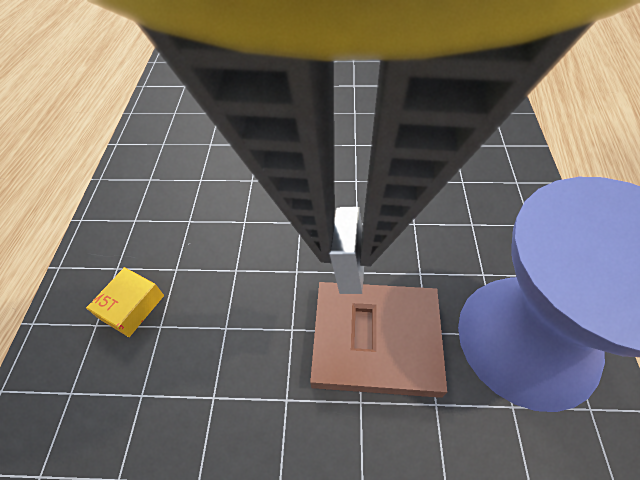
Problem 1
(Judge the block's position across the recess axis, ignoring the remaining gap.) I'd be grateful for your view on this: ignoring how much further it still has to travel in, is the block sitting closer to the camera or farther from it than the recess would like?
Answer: closer
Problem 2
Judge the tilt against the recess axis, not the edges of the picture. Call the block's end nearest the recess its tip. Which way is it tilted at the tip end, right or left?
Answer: right
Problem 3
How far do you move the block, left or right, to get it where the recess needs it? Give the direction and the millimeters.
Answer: 8 mm right
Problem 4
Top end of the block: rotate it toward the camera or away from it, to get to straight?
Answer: Toward
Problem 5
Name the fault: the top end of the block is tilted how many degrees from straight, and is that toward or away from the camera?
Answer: 6 degrees away from the camera
